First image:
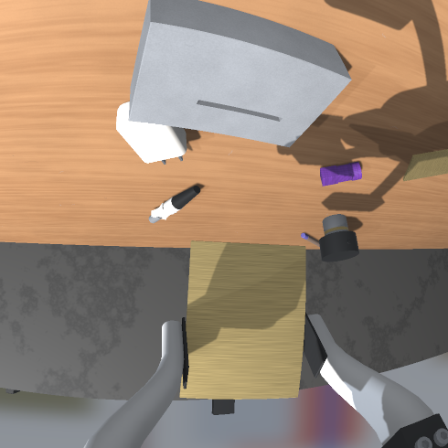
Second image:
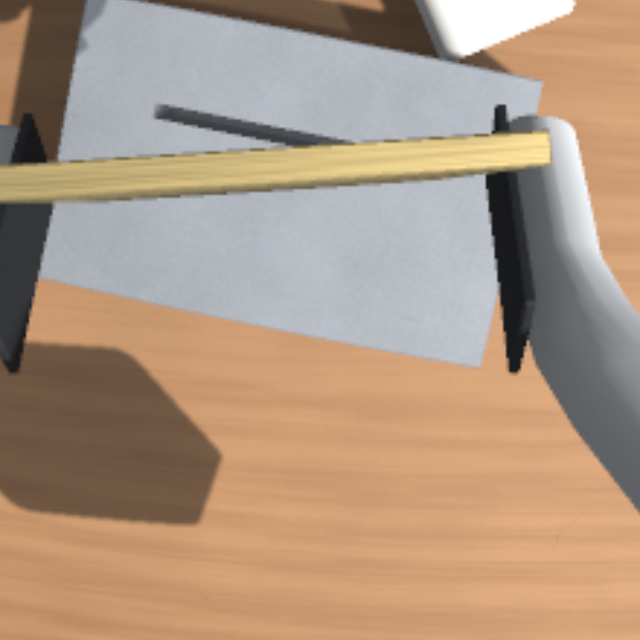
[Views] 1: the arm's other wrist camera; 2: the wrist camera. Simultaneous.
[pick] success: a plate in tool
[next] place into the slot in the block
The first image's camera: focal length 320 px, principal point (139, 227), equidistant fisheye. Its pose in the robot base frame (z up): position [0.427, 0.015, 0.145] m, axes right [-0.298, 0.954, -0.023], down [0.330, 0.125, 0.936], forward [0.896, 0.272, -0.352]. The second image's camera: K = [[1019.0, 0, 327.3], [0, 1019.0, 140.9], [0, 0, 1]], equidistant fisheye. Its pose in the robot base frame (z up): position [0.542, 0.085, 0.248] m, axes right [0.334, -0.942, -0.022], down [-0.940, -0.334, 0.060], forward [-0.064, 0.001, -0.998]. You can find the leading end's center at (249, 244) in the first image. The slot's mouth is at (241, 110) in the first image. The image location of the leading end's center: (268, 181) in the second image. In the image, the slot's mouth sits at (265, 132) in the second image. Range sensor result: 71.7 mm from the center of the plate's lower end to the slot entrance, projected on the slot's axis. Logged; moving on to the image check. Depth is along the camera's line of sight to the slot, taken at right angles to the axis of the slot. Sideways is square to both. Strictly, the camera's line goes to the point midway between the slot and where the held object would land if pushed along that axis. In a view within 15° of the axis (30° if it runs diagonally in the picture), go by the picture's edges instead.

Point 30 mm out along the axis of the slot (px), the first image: (250, 159)
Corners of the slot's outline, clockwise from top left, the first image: (198, 99), (282, 118), (279, 121), (196, 104)
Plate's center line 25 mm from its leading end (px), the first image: (248, 307)
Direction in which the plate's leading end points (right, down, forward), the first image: [0.08, -0.97, 0.24]
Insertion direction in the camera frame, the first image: [0.02, -0.94, 0.35]
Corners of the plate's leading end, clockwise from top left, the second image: (98, 181), (438, 159), (439, 179), (99, 201)
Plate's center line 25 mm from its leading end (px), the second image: (264, 177)
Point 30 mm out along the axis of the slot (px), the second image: (251, 141)
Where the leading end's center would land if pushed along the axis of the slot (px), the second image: (296, 147)
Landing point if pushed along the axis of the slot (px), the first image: (230, 106)
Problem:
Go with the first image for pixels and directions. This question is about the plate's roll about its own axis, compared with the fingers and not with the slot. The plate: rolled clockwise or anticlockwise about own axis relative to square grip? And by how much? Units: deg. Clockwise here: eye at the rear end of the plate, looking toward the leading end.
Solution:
2.9 degrees anticlockwise
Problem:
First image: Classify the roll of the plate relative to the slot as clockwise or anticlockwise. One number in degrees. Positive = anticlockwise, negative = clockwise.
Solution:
15.0
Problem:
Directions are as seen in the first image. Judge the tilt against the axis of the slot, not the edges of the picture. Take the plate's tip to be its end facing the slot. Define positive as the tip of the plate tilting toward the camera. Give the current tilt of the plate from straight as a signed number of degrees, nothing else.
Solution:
5.2
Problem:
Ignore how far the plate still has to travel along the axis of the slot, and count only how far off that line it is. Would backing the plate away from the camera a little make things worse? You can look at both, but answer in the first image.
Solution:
No
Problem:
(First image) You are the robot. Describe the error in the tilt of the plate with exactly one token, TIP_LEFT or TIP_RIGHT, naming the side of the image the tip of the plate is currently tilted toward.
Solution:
TIP_RIGHT
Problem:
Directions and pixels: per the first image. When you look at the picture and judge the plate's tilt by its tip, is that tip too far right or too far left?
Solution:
The tip is too far right.
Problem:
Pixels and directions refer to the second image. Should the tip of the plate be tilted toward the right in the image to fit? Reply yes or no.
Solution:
yes
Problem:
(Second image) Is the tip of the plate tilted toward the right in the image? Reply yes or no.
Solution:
no
